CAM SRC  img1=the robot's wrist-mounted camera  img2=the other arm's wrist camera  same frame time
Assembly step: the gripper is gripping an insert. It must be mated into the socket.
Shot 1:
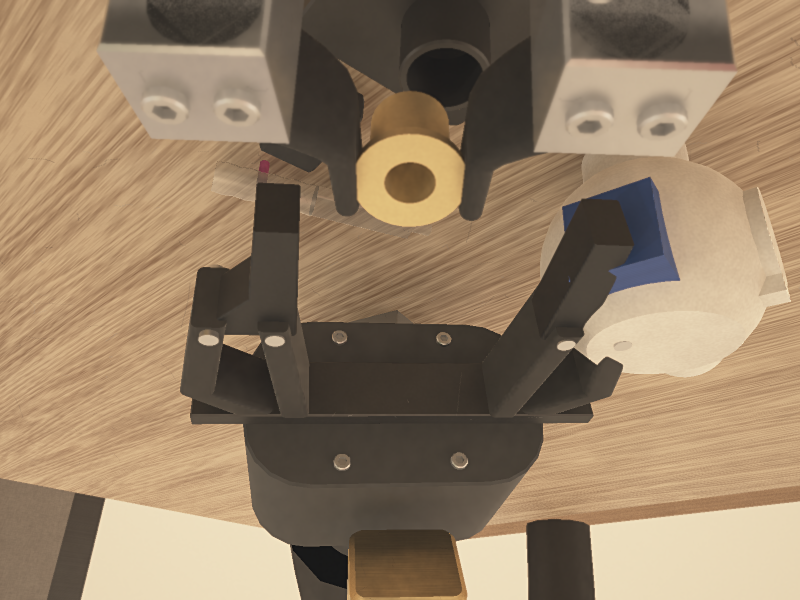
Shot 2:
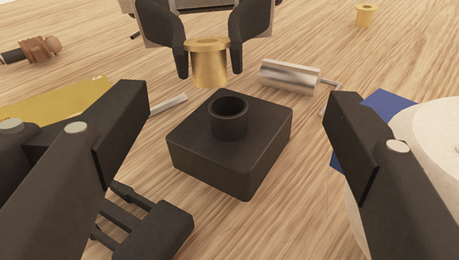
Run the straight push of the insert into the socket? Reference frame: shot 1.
No. Swing the insert's tail end 13° away from the camera, pivoting on its leading end. Move the insert 6.4 mm right. Then guide it straight in.
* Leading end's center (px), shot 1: (409, 126)
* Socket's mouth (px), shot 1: (444, 79)
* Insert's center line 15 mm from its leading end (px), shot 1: (410, 176)
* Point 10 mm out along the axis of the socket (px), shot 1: (444, 117)
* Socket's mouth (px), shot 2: (228, 105)
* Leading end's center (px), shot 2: (210, 82)
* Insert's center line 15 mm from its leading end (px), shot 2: (207, 45)
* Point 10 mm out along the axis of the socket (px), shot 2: (226, 86)
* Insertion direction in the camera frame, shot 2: [0.06, 0.75, 0.65]
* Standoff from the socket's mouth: 12.5 mm
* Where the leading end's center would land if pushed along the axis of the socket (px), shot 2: (213, 106)
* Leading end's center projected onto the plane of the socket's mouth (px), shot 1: (411, 77)
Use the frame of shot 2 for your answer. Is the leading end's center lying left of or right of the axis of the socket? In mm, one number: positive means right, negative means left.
-6.4
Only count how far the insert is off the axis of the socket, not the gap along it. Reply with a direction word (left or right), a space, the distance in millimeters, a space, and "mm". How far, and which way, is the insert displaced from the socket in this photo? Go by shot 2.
left 6.4 mm
